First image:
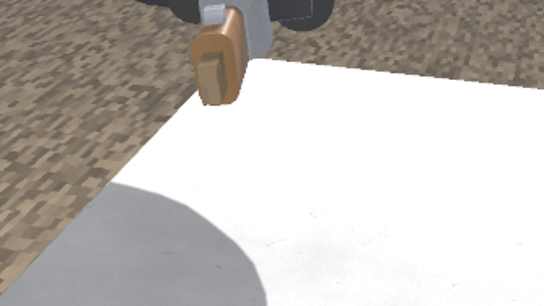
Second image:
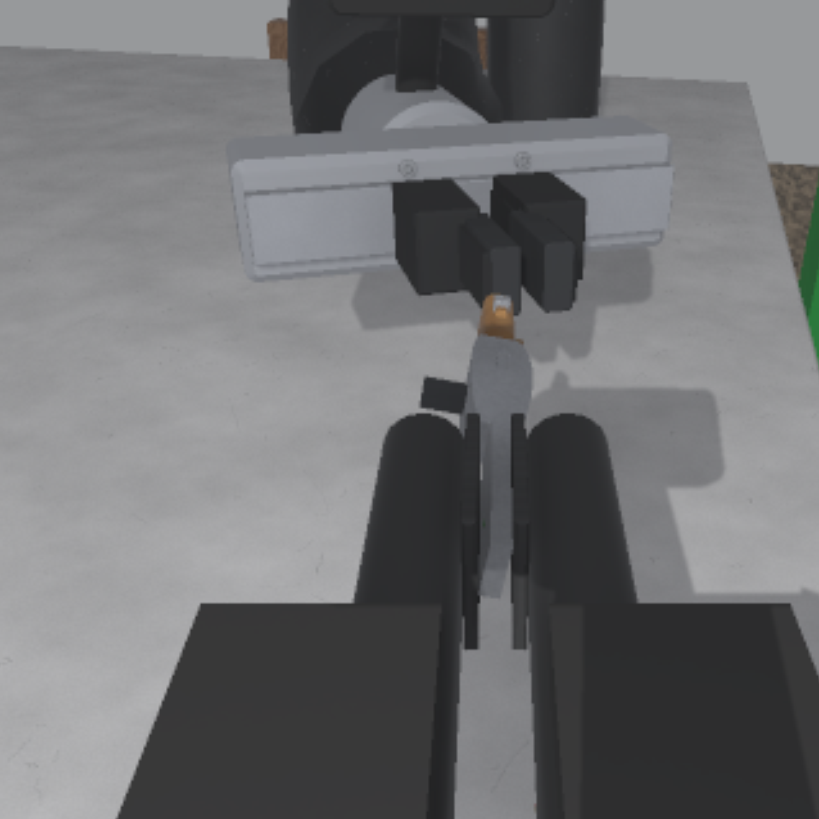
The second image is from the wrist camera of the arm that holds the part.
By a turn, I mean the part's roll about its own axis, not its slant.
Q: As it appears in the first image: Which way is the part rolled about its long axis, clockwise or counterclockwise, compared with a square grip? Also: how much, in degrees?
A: 11.2° counterclockwise
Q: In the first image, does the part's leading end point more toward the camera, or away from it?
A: Toward
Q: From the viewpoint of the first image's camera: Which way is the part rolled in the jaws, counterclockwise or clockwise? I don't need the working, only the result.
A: Counterclockwise
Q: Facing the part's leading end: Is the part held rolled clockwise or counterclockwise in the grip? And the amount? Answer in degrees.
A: 11.2° counterclockwise
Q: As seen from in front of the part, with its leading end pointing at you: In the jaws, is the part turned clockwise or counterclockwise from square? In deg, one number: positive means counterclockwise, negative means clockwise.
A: 11.2
